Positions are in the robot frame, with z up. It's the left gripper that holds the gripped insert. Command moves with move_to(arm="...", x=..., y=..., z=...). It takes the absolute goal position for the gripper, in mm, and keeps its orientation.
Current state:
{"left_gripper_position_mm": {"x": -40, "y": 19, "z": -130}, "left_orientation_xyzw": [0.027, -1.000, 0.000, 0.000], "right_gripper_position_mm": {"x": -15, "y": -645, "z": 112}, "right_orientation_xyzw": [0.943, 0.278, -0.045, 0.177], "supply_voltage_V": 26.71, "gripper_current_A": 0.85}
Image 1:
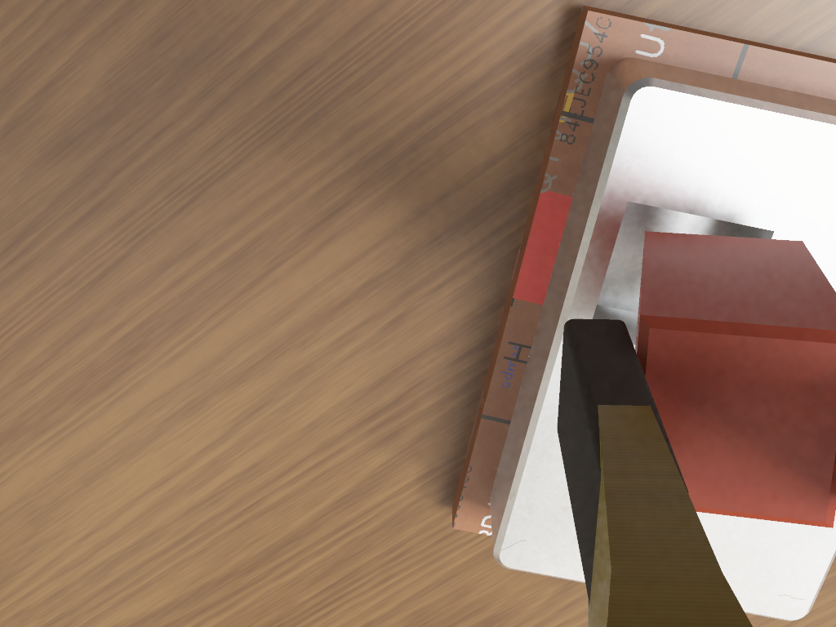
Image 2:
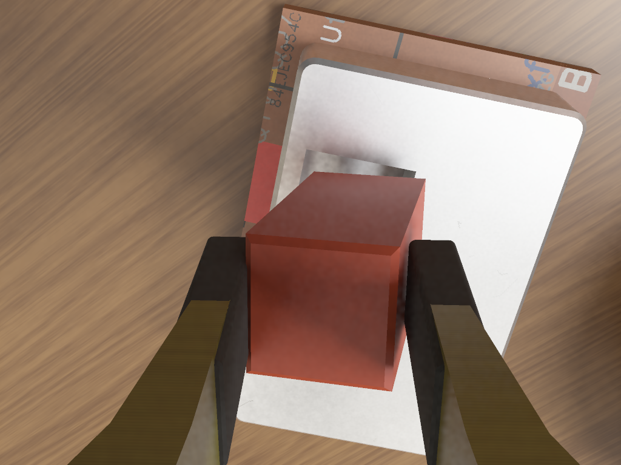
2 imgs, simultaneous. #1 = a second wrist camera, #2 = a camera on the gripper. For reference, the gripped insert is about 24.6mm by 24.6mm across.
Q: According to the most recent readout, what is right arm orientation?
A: [0.943, 0.278, -0.045, 0.177]

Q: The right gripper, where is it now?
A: {"x": -15, "y": -645, "z": 112}
